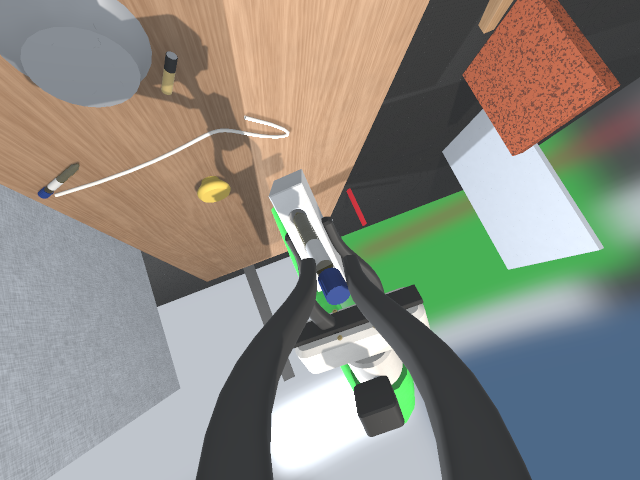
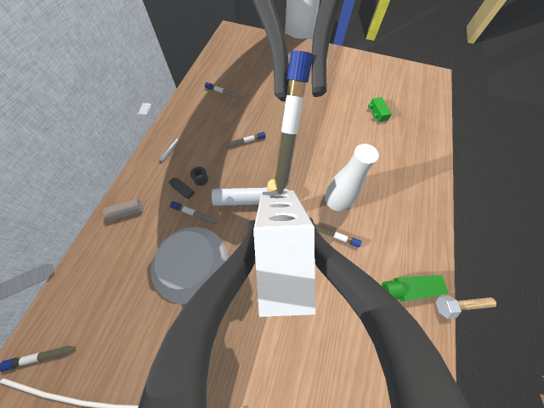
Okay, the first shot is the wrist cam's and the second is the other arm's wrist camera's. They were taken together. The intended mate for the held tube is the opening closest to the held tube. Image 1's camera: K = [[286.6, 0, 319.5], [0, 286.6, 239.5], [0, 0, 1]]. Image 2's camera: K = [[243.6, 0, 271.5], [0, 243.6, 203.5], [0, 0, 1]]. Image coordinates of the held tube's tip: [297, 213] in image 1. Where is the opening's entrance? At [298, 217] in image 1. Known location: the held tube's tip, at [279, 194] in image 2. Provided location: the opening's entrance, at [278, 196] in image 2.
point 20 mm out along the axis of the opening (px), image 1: [297, 229]
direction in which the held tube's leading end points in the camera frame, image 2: [-0.13, 0.91, 0.40]
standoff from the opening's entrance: 1 mm
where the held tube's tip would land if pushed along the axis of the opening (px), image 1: [297, 213]
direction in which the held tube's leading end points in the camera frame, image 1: [-0.29, -0.53, 0.79]
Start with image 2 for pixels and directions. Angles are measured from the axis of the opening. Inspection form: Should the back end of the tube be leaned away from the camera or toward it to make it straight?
The back end should be leaned 12° away from the camera.
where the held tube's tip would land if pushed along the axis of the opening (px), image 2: [279, 195]
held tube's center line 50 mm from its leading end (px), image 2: [292, 112]
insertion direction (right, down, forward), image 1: [-0.06, -0.45, 0.89]
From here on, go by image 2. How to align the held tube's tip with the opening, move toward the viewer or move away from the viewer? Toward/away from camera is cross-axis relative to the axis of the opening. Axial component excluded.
toward
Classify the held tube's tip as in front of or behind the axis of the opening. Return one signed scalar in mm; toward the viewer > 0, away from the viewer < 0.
-3
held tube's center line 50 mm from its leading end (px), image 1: [319, 257]
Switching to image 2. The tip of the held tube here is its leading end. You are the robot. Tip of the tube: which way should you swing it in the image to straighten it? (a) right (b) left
a
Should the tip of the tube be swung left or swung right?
It should be swung right.
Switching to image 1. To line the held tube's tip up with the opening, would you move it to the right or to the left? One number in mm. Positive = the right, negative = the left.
1
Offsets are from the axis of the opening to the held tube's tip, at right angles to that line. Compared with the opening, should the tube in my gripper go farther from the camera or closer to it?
It should go farther from the camera.
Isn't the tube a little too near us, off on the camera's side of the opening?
Yes
